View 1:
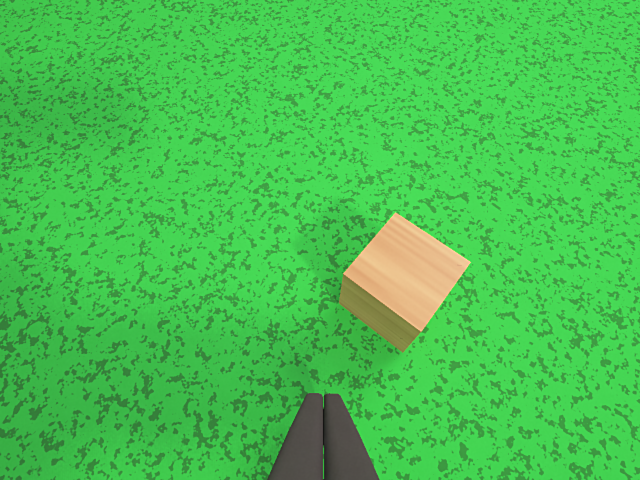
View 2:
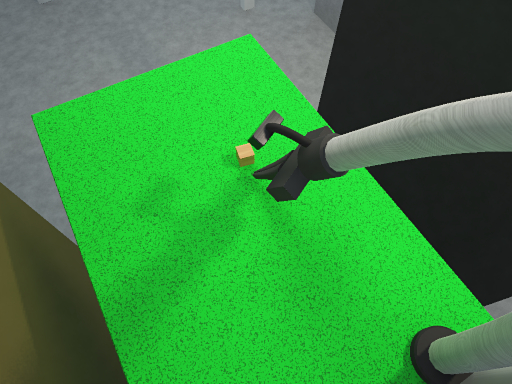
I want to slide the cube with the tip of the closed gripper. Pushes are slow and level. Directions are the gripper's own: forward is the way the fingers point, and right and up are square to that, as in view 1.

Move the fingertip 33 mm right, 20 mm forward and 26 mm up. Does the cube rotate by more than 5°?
Yes
